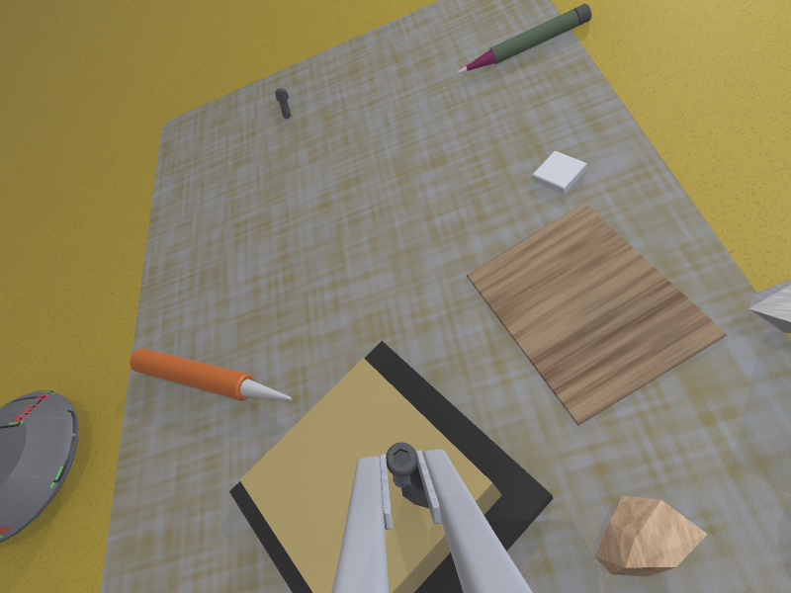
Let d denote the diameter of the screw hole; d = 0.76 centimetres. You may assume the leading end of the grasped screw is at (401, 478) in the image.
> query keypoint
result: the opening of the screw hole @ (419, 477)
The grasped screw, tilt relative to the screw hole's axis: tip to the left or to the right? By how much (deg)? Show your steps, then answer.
Tip at (401, 478)
20 mm back along its center line: (401, 465)
If it were straight, that would be at (381, 463)
The difference has a component of 19.4 px to the right
At about 3.06 px/mm, that's 19.4 / 3.06 = 6.3 mm
Its tail end leans asin(6.3 / 20) = 18° that way, so its tip points to the left
Final answer: Left, 18 degrees
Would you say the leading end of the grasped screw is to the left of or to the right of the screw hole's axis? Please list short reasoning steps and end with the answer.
Tip at (401, 478), screw hole at (419, 477)
Gap along the axis ≈ 4.5 mm
Pushed straight in, it lands at (405, 482)
Its miss has a component of 14.3 px to the left
Scale that way ≈ 2.77 px/mm
Offset = 14.3 / 2.77 = 5.2 mm
Final answer: Left
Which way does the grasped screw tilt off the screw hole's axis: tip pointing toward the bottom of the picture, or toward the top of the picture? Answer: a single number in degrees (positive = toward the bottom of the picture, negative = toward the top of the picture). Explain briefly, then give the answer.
Tip at (401, 478)
20 mm back along its center line: (401, 465)
If it were straight, that would be at (381, 463)
The difference has a component of 3.1 px toward the bottom of the picture
At about 3.25 px/mm, that's 3.1 / 3.25 = 1.0 mm
Its tail end leans asin(1.0 / 20) = 3° that way, so its tip points toward the top of the picture
Final answer: -3
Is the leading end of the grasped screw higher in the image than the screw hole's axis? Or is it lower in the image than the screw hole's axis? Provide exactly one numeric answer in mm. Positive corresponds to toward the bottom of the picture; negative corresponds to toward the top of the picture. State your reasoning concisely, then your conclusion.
Tip at (401, 478), screw hole at (419, 477)
Gap along the axis ≈ 4.5 mm
Pushed straight in, it lands at (405, 482)
Its miss has a component of 3.1 px toward the bottom of the picture
Scale that way ≈ 2.96 px/mm
Offset = 3.1 / 2.96 = 1.0 mm
Final answer: +1.0
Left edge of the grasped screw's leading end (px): (393, 479)
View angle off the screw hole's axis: 22 degrees
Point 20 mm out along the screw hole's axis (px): (401, 462)
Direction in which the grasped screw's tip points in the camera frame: [0.01, 0.50, 0.86]
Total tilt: 19 degrees
